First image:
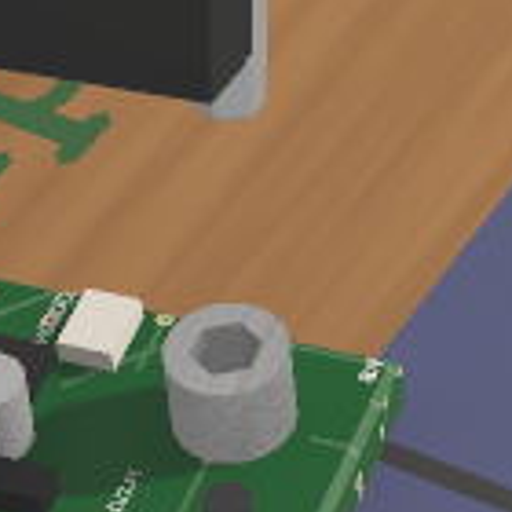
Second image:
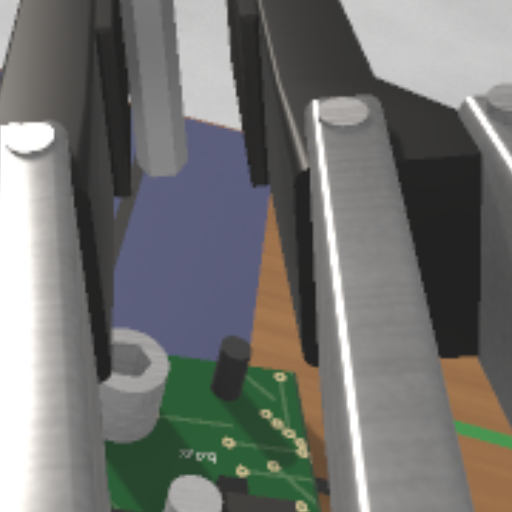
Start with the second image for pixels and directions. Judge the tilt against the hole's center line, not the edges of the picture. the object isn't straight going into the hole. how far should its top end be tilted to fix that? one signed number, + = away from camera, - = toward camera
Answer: +3°

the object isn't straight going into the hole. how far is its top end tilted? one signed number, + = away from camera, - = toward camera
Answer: -3°

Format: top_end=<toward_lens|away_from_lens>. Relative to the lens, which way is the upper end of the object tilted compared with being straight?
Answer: top_end=toward_lens

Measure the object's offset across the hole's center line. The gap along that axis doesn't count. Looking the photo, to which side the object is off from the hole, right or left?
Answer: Left

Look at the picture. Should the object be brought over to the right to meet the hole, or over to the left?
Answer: right

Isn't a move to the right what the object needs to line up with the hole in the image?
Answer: Yes

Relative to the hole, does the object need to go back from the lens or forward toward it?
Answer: Forward toward the lens, 2.7 mm.

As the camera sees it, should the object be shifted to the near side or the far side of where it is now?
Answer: the near side

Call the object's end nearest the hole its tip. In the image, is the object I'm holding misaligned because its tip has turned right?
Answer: Yes

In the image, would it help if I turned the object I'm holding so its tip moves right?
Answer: No

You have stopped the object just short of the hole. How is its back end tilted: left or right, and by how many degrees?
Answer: Left, 15°
